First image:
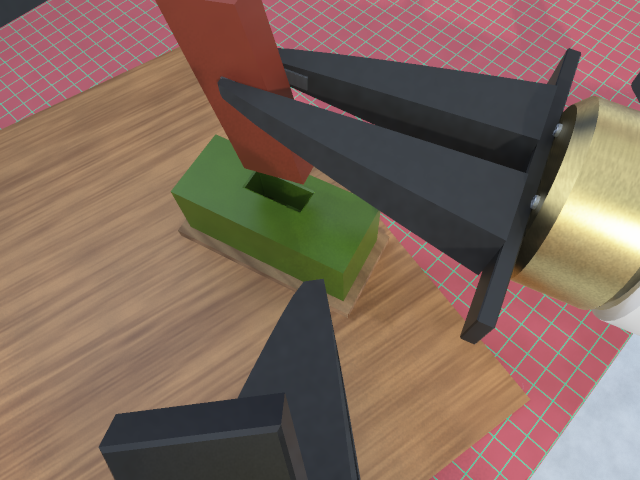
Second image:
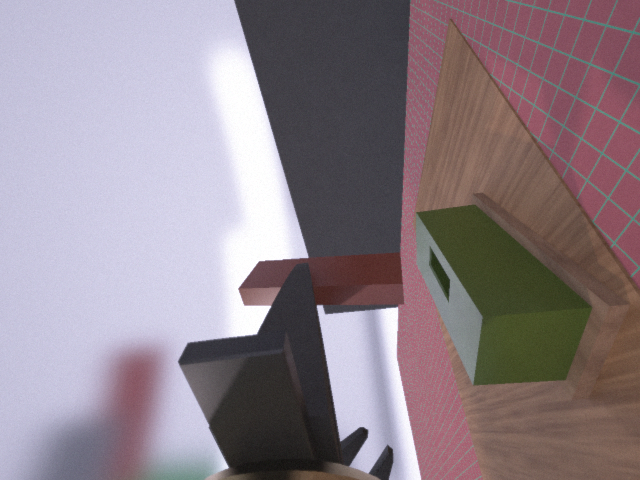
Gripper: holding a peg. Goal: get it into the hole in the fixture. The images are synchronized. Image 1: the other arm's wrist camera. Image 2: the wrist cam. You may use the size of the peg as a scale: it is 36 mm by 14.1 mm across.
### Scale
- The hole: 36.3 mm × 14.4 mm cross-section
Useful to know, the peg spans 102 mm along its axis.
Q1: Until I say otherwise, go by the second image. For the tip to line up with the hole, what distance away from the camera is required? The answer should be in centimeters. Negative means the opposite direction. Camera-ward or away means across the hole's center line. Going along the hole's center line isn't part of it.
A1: +0.31
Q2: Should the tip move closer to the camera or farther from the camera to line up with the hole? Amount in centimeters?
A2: Farther, 0.31 cm
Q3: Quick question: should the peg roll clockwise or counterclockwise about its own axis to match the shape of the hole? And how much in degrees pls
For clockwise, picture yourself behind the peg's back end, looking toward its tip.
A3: Clockwise, 4 deg
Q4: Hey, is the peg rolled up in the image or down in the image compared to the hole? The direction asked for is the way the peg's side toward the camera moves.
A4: Up
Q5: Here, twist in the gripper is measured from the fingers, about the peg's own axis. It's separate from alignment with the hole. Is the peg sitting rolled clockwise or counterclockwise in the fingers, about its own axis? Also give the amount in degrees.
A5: 0 deg
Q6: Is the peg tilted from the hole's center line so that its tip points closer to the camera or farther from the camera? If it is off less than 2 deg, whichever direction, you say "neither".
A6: Closer
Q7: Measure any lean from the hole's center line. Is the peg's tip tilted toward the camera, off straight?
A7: Yes.
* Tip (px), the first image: (279, 165)
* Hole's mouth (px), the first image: (278, 189)
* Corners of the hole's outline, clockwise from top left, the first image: (257, 167), (312, 192), (300, 211), (244, 186)
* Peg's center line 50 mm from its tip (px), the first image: (249, 95)
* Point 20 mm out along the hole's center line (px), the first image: (273, 168)
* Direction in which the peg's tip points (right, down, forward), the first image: [0.18, 0.49, 0.85]
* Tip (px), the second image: (402, 276)
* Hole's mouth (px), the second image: (438, 272)
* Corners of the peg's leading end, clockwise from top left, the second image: (400, 252), (402, 283), (404, 304), (401, 270)
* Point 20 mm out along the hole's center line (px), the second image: (405, 275)
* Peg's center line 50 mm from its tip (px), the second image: (323, 279)
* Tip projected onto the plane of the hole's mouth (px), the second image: (440, 272)
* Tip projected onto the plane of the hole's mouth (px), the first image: (284, 189)
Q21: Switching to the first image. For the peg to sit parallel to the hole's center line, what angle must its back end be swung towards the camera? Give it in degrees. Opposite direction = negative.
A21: +5
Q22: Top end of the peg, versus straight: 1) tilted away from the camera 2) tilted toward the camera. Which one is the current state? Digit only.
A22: 1
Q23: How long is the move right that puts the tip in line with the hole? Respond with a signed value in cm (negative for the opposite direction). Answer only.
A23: -0.31
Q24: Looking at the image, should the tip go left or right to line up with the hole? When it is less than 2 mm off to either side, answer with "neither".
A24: Left
